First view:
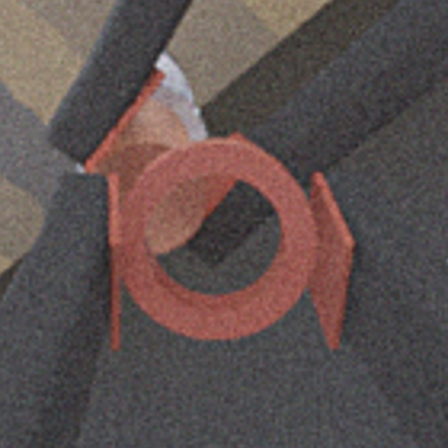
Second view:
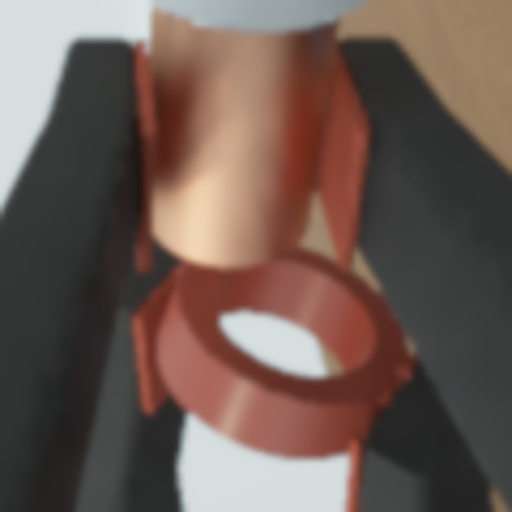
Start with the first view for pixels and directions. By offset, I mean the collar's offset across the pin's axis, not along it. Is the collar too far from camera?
Yes
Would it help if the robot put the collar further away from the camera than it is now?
No
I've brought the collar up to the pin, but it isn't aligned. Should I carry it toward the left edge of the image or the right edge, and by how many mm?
The left edge, 9.7 mm
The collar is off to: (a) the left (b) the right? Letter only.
b
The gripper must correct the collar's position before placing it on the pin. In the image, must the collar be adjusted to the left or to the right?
To the left
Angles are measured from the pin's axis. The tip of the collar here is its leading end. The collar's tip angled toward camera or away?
away
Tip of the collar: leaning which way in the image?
Right
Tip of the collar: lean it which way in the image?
Left
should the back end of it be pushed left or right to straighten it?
right
